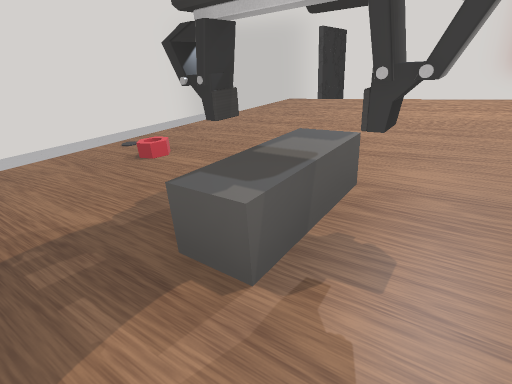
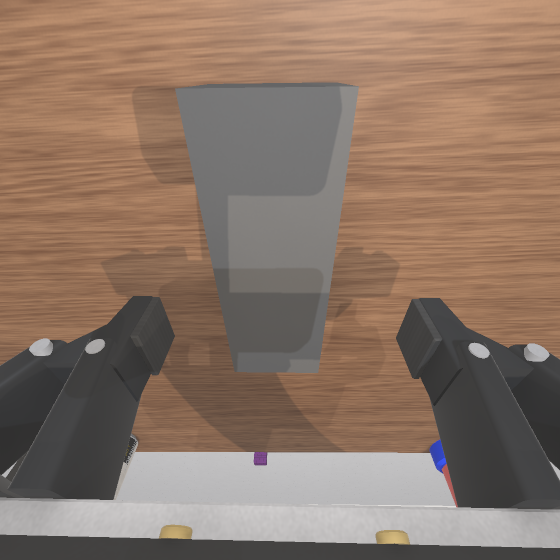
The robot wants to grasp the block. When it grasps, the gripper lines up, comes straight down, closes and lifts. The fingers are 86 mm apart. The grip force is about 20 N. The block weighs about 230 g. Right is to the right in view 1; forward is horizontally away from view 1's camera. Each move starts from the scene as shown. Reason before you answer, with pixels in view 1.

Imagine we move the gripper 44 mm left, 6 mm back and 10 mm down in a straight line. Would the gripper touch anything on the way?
Path of the gripper's tip: (287, 121) to (208, 147)
Height above the table: 58 mm to 47 mm
Nothing is in the way.
Answer: No

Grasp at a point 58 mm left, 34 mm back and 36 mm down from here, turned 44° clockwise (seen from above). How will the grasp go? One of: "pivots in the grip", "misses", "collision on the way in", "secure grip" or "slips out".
Open fingertips: (184, 183) and (171, 267)
Their height above the table: 22 mm
Way in: clear.
The fingers overlap it by 18 mm from their tips.
They meet a corner or a slope.
That's too steep for friction to hold.
Answer: slips out

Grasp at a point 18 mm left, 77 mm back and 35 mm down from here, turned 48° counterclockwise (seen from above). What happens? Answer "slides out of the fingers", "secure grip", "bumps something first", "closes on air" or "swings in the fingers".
Open fingertips: (134, 285) and (372, 243)
Their height above the table: 22 mm
Way in: clear.
Between the pads: nothing. They close 4 mm to the side of it.
Answer: closes on air

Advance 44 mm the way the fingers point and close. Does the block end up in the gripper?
Open fingertips: (235, 183) and (360, 211)
Their height above the table: 14 mm
Way in: clear.
The fingers overlap it by 26 mm from their tips.
Width at the pads: 48 mm
Once gripped, the pads press on it head-on.
Weight: about 230 g
Center of mass: (283, 183), 2 mm horizontally from the middle of where it's gripped
The pads can hold that.
Answer: Yes.

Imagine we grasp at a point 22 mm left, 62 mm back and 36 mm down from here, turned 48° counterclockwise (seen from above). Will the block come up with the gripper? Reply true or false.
Open fingertips: (138, 261) and (348, 226)
Their height above the table: 21 mm
Way in: clear.
The fingers overlap it by 18 mm from their tips.
They only catch its edge, so the first finger pushes it aside.
Answer: false
